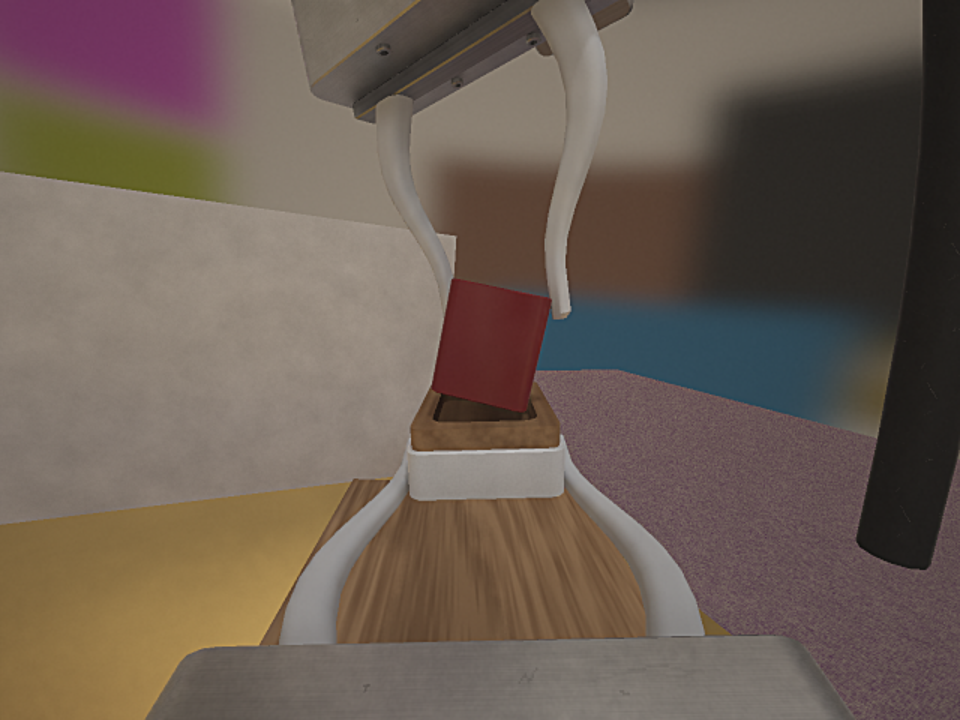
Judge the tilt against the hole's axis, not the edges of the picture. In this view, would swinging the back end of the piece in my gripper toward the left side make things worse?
No
